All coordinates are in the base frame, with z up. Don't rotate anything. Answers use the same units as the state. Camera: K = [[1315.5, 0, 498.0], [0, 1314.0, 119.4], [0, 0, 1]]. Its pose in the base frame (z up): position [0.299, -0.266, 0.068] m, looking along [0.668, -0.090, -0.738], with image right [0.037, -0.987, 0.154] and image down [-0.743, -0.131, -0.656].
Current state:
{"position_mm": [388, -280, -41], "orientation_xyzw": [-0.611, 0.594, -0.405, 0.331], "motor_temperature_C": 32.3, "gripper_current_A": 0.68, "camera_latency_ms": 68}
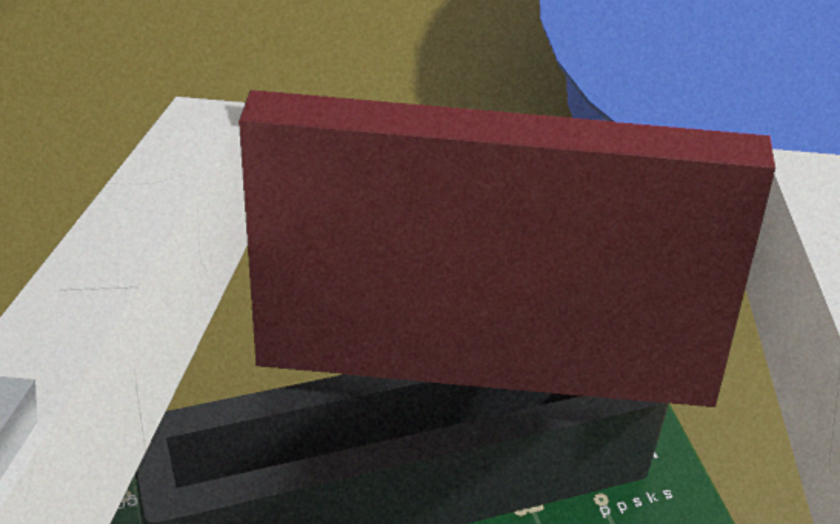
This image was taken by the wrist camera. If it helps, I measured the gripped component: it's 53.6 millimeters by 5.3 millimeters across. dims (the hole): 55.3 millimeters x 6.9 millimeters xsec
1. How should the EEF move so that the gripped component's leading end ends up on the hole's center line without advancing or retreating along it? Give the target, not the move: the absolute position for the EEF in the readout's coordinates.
[385, -271, -41]
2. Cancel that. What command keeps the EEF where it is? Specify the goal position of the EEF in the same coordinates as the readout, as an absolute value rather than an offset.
[388, -280, -41]
